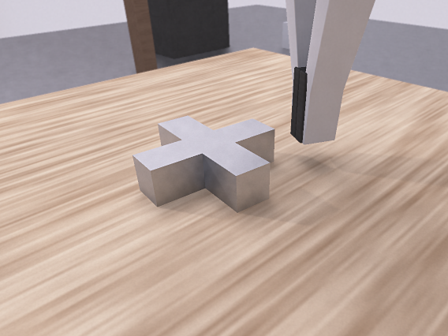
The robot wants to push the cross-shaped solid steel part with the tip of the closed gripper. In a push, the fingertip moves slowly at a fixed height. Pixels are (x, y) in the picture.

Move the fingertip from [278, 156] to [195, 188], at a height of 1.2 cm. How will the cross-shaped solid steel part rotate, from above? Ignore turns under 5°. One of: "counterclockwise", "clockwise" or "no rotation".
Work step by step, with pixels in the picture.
In the picture, it goes mostly left.
The center of mass is at [209, 158].
The push's line passes below the center of mass.
Pushing left, below the center of mass, turns it clockwise.
Answer: clockwise
